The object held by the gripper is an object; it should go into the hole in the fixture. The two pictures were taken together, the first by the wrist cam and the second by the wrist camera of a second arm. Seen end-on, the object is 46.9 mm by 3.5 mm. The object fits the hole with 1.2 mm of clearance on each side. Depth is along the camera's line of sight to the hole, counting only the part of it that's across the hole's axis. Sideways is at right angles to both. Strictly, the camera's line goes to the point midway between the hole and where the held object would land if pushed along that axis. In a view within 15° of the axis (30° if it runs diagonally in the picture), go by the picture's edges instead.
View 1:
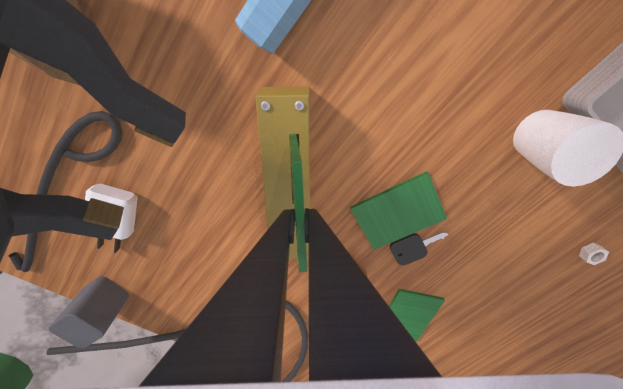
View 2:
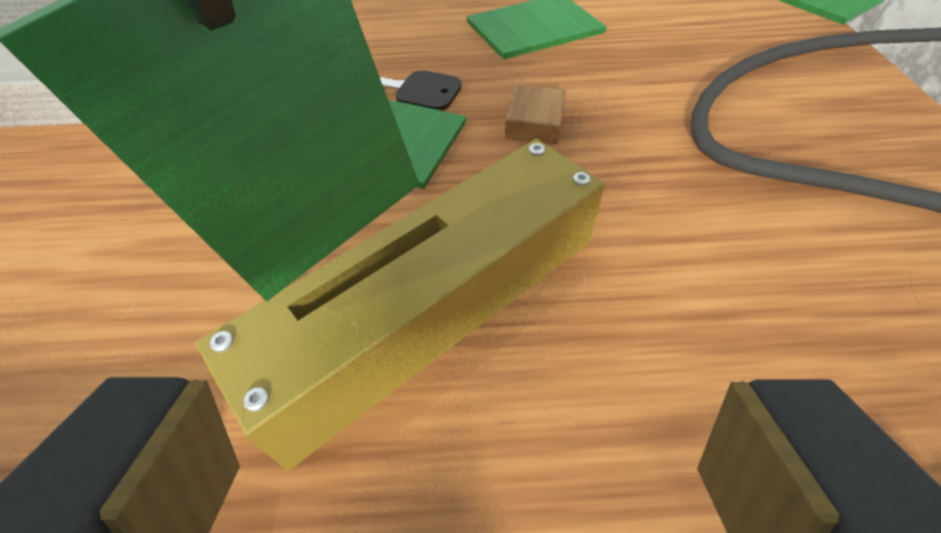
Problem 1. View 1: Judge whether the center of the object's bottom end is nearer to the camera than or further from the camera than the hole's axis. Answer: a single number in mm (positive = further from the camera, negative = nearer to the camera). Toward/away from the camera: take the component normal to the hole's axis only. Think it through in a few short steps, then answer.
View 1: leading end at (295, 173), hole at (295, 171)
View 2: leading end at (344, 237), hole at (372, 263)
Let g be the gap along the axis, d the offset away from view 1's camera, and s the offset to the right in view 1
s ≈ -0.2 mm
In view 1 it looks 1.5 mm out along the axis: 0.42 g + 0.91 d = 1.5
In view 2 it looks 8.2 mm out along the axis: 0.64 g + 0.2 d + 0.74 s = 8.2
Solving: g = 14.6 mm, d = -5.1 mm
Answer: -5.1
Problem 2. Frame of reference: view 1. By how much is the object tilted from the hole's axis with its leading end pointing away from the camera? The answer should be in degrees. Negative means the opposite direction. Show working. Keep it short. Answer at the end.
If it were straight, the object would be seen about 25° from end-on
It's seen about 17° from end-on
Its tail end leans 25 - 17 = 8° nearer to the camera, so its leading end points further from the camera
Answer: +8
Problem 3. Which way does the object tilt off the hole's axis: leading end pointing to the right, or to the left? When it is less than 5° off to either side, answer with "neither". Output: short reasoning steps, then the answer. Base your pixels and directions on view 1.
Leading end at (295, 173)
50 mm back along its center line: (298, 206)
If it were straight, that would be at (290, 222)
The difference has a component of 6.4 px to the right
At about 2.3 px/mm, that's 6.4 / 2.3 = 2.8 mm
Its tail end leans asin(2.8 / 50) = 3° that way, so its leading end points to the left
Answer: neither
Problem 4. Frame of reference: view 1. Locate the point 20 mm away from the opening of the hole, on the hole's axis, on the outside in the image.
(294, 185)
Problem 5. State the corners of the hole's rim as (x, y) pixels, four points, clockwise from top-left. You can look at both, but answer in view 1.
(289, 134), (299, 133), (301, 204), (292, 204)
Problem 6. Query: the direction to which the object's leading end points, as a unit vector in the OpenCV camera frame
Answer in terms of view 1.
[-0.09, -0.33, 0.94]
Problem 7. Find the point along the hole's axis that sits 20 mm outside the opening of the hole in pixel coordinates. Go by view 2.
(358, 212)
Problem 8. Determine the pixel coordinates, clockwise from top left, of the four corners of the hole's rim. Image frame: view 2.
(286, 306), (436, 214), (448, 225), (297, 321)
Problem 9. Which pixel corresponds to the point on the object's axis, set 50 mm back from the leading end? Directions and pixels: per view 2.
(224, 48)
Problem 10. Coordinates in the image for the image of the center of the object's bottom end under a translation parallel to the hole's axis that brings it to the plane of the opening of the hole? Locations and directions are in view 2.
(356, 272)
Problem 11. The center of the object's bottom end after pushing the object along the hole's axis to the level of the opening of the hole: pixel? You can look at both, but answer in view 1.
(295, 163)
